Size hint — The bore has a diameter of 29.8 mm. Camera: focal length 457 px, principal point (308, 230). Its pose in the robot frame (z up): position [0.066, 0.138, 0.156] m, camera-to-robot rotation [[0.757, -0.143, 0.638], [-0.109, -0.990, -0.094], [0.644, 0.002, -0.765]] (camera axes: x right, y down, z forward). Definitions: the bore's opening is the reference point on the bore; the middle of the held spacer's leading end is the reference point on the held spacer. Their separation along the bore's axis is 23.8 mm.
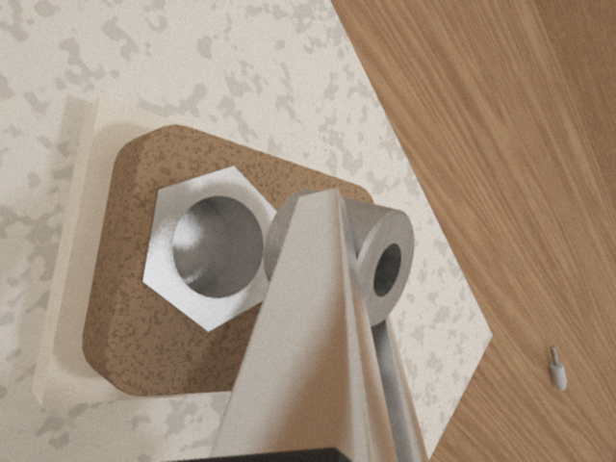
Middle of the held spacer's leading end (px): (300, 241)
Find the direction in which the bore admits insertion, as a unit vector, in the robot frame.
[0.00, 0.00, -1.00]
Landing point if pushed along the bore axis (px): (251, 240)
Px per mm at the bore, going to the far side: 3.0
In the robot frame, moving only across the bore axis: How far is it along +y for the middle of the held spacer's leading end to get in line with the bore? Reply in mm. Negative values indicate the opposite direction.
-0.3
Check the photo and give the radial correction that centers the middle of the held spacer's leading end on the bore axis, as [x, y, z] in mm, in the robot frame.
[-10.5, -0.3, 0.0]
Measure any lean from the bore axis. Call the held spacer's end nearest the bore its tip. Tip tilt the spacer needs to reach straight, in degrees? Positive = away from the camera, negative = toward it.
+14°
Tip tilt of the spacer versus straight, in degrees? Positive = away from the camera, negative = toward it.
-14°
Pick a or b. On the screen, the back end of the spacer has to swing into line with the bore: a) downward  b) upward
b
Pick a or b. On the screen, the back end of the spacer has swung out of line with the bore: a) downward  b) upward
a
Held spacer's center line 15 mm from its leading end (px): (347, 257)
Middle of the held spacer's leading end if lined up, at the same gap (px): (268, 249)
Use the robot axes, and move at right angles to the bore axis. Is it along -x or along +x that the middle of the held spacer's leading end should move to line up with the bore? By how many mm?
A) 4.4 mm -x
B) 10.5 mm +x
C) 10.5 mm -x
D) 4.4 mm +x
C
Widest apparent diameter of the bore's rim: 102 px
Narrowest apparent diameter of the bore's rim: 90 px
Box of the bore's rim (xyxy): [172, 196, 263, 298]
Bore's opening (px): (221, 247)
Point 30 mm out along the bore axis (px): (283, 250)
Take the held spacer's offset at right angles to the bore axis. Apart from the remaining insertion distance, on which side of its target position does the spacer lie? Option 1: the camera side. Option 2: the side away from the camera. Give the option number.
2
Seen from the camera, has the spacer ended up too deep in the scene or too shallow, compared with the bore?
Too deep
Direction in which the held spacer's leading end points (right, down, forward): [-0.78, -0.24, 0.57]
